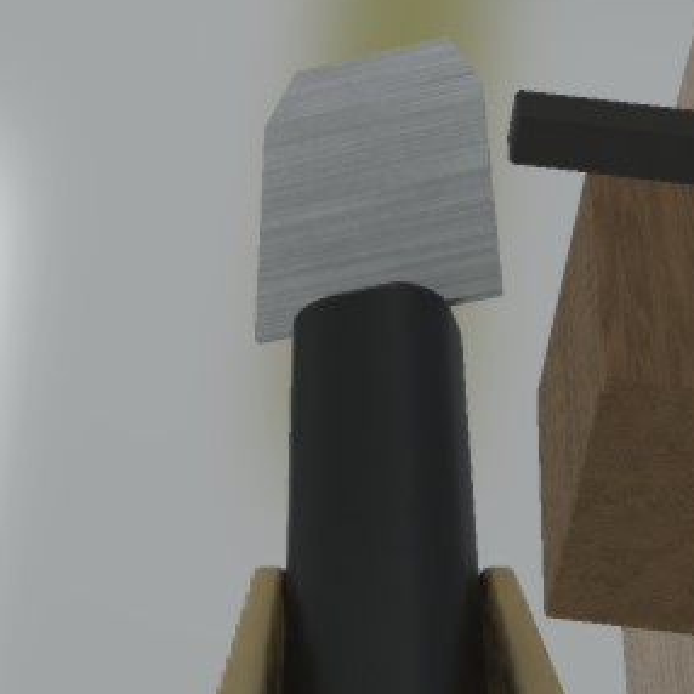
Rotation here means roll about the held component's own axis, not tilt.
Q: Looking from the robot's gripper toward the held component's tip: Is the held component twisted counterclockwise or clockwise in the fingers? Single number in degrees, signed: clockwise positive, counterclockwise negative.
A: -18
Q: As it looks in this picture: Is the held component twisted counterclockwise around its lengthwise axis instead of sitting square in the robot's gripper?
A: yes
